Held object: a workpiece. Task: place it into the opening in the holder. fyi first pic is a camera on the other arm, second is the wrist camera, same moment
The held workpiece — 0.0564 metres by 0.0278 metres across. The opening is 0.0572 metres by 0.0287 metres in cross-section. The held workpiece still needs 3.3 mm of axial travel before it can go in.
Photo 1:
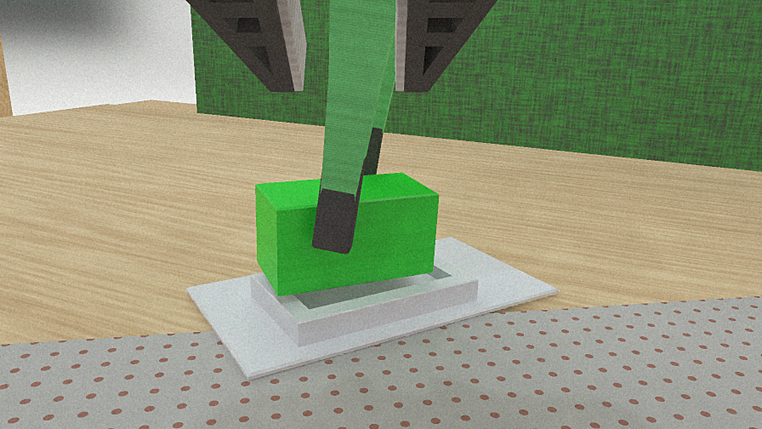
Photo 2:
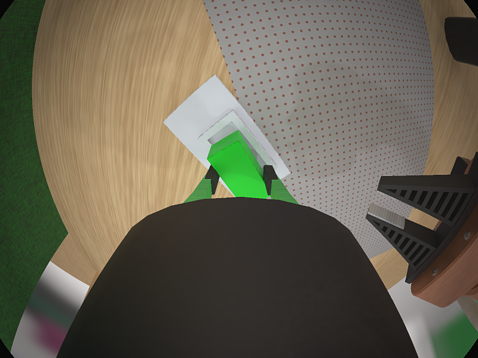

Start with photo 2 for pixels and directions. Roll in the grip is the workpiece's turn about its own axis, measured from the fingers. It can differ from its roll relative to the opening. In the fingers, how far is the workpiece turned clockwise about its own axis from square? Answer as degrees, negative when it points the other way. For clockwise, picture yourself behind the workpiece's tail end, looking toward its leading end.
-31

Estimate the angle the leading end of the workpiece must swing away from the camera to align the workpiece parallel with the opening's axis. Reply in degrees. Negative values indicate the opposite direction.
-1

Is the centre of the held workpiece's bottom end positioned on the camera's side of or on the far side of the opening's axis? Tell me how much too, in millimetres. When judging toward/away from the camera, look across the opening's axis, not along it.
far side, 7 mm

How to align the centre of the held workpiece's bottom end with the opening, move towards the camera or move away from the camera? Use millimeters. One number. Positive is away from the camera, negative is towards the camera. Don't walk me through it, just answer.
-7

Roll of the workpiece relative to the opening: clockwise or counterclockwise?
clockwise

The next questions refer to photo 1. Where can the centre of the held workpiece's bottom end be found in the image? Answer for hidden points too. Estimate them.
(344, 268)

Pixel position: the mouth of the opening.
(364, 276)

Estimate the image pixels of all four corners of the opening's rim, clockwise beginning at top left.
(274, 277), (408, 250), (452, 276), (309, 309)

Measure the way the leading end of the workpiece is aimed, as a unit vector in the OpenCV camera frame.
[-0.05, 0.94, 0.33]

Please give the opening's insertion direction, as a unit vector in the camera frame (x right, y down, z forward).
[-0.03, 0.95, 0.30]

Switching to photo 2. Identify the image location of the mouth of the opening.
(239, 153)

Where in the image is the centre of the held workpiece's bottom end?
(240, 162)

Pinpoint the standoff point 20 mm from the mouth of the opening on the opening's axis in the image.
(238, 163)

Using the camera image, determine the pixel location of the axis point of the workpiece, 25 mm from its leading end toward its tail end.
(241, 175)

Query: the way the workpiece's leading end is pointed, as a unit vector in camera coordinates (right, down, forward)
[-0.02, -0.51, 0.86]

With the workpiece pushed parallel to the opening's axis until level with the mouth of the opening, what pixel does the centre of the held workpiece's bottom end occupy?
(240, 160)

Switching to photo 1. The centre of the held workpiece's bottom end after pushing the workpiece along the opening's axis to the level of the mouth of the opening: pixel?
(344, 277)

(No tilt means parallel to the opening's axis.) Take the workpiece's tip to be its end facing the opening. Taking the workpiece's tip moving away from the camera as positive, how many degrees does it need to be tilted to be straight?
-2°

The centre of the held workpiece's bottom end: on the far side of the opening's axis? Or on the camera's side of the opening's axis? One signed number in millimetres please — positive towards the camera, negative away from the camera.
1

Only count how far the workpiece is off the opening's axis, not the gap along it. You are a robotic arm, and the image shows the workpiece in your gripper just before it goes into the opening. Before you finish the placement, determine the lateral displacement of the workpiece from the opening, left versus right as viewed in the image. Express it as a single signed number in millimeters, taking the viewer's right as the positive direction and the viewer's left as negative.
-7 mm
